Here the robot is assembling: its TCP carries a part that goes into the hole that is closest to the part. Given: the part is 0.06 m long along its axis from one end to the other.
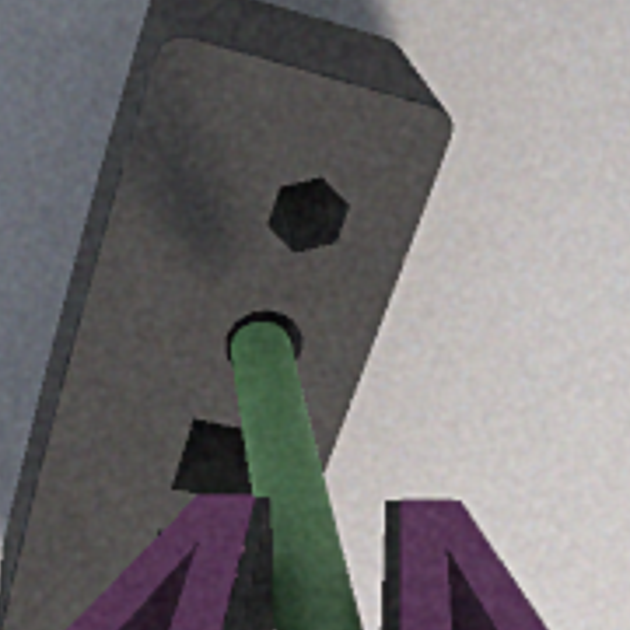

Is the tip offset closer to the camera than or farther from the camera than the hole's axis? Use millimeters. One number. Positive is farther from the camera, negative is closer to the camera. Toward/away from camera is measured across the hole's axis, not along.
-3.4

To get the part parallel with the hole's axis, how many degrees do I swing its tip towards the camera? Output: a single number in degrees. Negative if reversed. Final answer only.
1

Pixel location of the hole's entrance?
(264, 344)

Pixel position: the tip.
(260, 346)

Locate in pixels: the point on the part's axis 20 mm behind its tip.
(280, 444)

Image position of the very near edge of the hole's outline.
(257, 311)

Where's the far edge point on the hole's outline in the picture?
(270, 377)

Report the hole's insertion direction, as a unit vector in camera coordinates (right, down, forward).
[-0.18, -0.36, 0.92]

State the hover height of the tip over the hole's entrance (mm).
6.5

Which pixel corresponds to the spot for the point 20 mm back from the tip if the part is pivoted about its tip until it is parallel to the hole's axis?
(281, 448)

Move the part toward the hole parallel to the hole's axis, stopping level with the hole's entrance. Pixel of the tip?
(255, 318)
